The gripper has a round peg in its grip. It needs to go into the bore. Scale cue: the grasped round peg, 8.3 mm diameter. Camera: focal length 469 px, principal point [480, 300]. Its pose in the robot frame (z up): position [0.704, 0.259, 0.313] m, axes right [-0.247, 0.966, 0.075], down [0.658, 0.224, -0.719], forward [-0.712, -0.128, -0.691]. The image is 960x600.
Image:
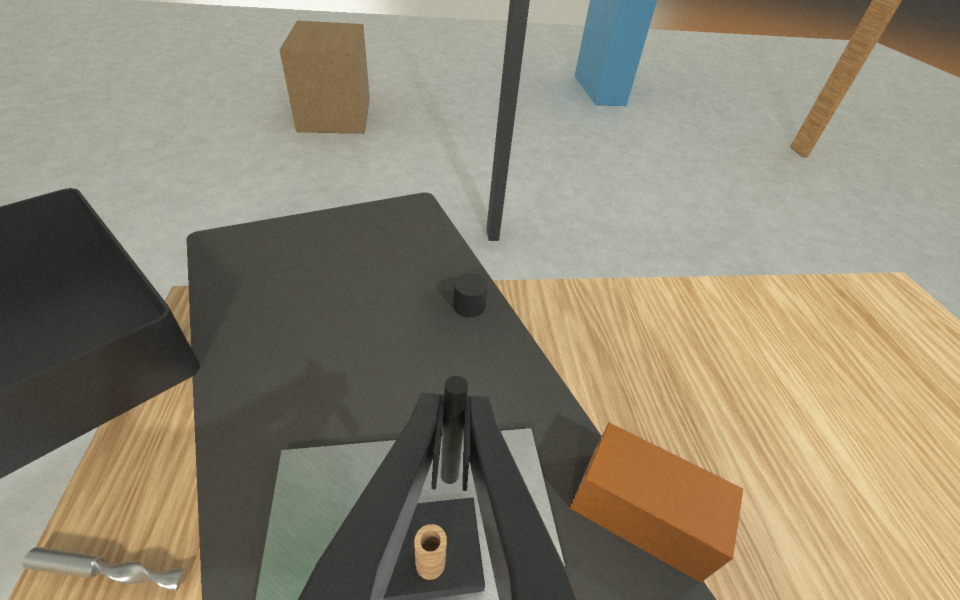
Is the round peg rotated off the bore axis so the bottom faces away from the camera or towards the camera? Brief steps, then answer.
If it were straight, the round peg would be seen about 26° from end-on
It's seen about 29° from end-on
Its top leans 29 - 26 = 3° away from the camera, so its bottom points towards the camera
So: towards
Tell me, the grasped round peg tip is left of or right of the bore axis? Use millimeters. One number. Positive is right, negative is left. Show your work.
Bottom at [449, 475], bore at [430, 540]
Gap along the axis ≈ 58.7 mm
Pushed straight in, it lands at [446, 526]
Its miss has a component of 15.3 px right
Scale that way ≈ 1.92 px/mm
Offset = 15.3 / 1.92 = 8.0 mm
So: 8.0
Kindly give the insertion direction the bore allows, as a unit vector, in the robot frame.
[0.00, 0.00, -1.00]
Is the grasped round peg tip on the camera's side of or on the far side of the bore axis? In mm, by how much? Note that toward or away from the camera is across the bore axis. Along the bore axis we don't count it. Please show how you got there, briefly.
Bottom at [449, 475], bore at [430, 540]
Gap along the axis ≈ 58.7 mm
Pushed straight in, it lands at [446, 526]
Its miss has a component of 14.6 px away from the camera
Scale that way ≈ 2.02 px/mm
Offset = 14.6 / 2.02 = 7.2 mm
So: far side, 7.2 mm
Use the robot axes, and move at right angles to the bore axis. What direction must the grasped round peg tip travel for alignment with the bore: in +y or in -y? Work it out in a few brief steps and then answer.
Move right ≈ -7.9 mm, along [-0.27, 0.96, 0.00]
Move away from the camera ≈ -7.2 mm, along [-0.96, -0.27, 0.00]
y: -7.9 × 0.96 + -7.2 × -0.27 = -5.6 mm
So: -y
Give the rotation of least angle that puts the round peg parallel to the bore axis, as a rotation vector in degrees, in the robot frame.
[0, 3, 0]
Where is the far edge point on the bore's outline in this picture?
[431, 530]
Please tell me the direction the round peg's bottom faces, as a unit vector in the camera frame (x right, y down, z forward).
[-0.08, 0.75, 0.65]
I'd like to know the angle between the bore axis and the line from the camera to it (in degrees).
19°
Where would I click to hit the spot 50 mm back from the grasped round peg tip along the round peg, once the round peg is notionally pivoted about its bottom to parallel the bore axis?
[453, 412]
